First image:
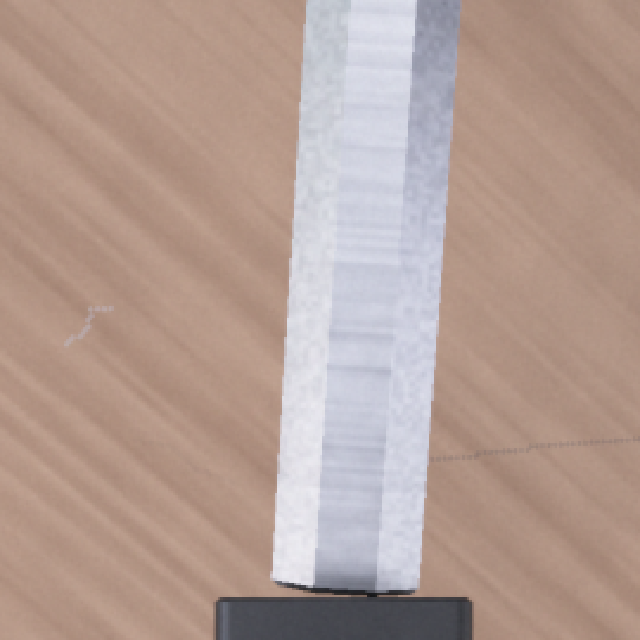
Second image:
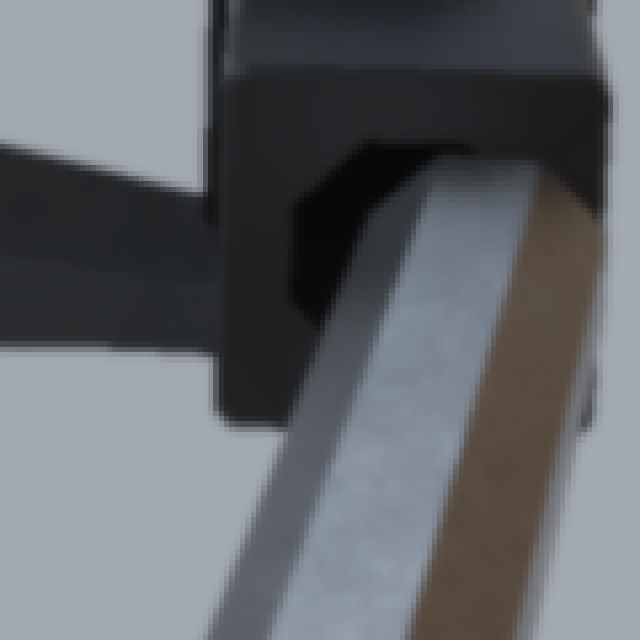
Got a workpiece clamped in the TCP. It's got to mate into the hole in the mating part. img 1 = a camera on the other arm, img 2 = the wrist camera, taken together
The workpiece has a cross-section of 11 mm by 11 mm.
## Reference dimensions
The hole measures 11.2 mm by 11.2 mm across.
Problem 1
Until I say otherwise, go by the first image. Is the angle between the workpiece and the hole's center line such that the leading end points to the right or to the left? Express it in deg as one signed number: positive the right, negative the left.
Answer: -4
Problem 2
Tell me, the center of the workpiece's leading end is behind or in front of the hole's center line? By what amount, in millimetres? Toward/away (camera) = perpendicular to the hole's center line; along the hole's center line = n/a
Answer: behind, 3.6 mm
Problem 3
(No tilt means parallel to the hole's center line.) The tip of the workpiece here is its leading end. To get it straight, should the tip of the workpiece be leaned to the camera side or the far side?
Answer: Lean it 8° to the camera side.
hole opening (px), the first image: (344,599)
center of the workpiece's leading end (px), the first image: (344,587)
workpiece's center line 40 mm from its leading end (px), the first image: (381,41)
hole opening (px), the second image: (410,256)
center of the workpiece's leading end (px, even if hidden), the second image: (488,266)
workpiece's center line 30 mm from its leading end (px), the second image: (403,546)
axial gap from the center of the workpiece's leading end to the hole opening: 1.0 mm
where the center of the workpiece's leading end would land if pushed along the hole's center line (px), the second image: (487,259)
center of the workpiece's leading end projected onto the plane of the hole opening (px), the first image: (344,600)
